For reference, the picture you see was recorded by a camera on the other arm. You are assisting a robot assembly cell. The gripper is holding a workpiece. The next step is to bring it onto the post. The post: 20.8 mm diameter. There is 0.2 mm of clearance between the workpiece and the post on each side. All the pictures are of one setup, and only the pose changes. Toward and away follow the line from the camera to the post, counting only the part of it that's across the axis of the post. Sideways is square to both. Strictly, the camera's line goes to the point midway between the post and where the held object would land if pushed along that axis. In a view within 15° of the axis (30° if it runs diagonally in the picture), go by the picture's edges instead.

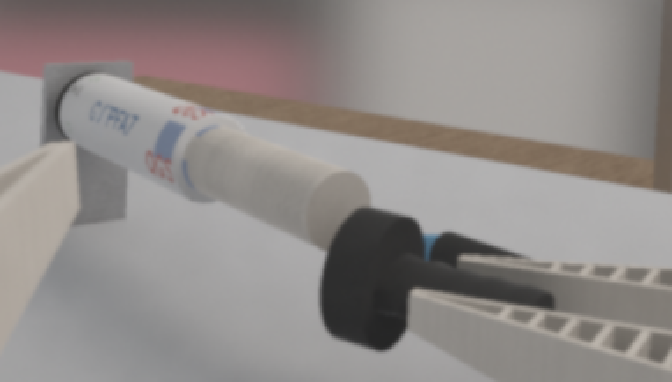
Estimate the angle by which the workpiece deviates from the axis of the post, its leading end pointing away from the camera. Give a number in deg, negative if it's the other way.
-20
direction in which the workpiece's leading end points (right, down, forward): [-0.86, -0.08, 0.50]

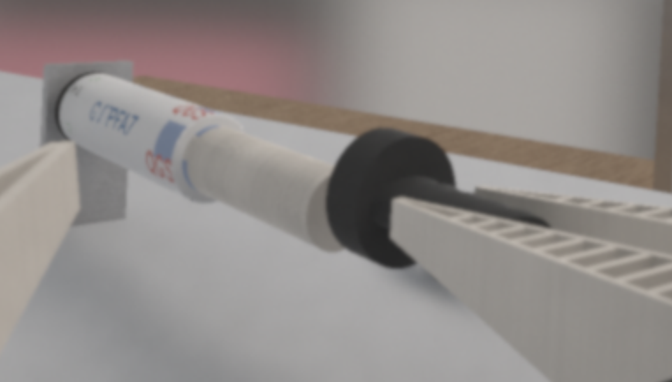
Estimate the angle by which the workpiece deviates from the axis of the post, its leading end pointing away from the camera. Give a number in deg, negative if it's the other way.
0
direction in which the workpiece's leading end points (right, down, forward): [-0.62, -0.05, 0.79]

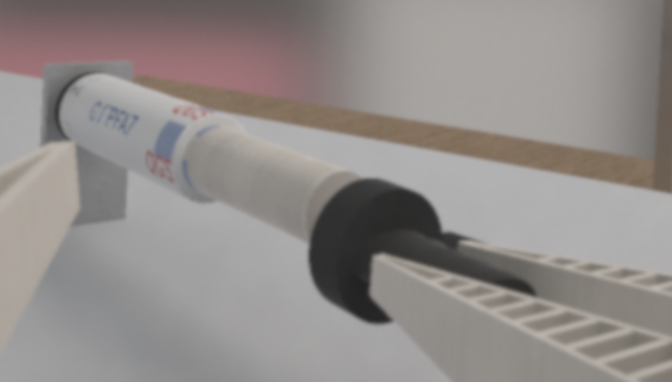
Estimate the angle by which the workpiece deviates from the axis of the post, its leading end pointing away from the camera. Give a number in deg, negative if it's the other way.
2
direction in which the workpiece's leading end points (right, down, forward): [-0.59, -0.05, 0.80]

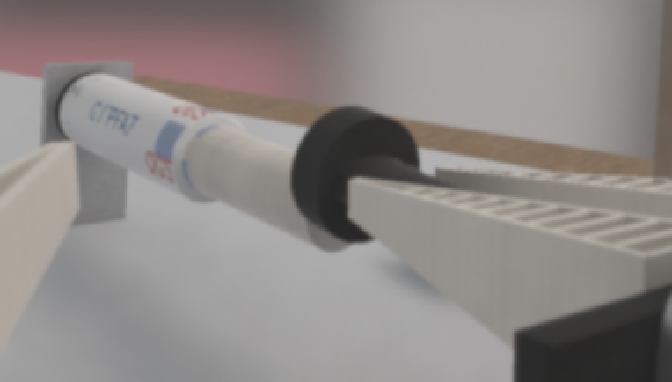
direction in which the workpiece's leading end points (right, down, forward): [-0.59, -0.11, 0.80]

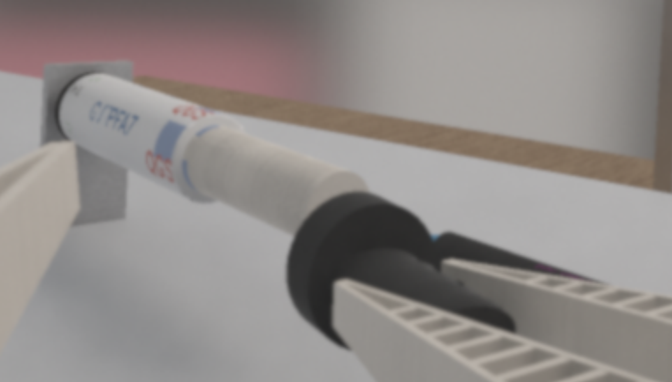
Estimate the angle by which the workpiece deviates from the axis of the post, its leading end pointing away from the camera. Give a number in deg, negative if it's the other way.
10
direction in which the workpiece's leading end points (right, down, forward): [-0.47, -0.02, 0.88]

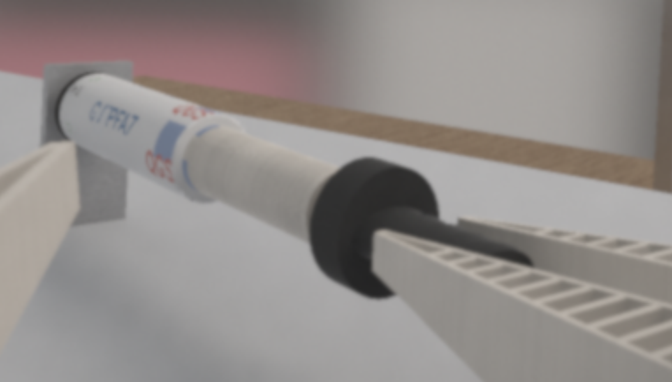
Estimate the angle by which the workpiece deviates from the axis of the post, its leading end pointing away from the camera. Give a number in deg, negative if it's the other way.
0
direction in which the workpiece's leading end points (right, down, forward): [-0.62, -0.05, 0.79]

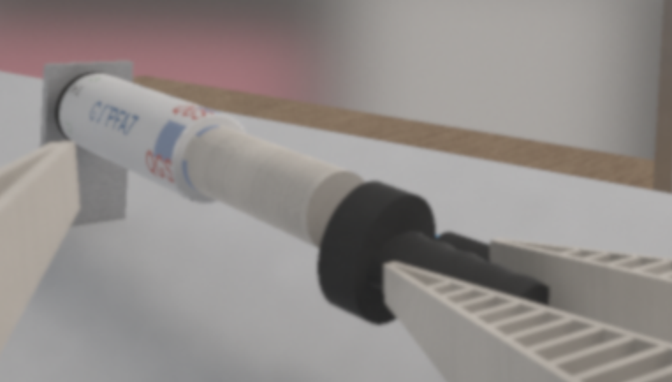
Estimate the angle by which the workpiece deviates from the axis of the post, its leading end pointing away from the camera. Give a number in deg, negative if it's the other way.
-13
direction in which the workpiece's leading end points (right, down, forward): [-0.76, -0.13, 0.63]

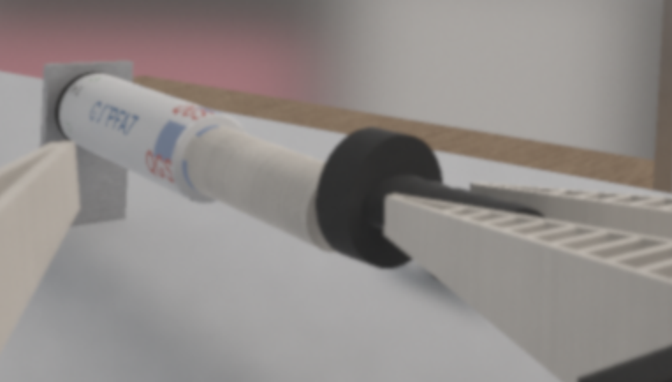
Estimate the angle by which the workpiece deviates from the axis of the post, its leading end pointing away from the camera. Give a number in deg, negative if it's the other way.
-3
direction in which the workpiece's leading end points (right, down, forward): [-0.67, -0.02, 0.74]
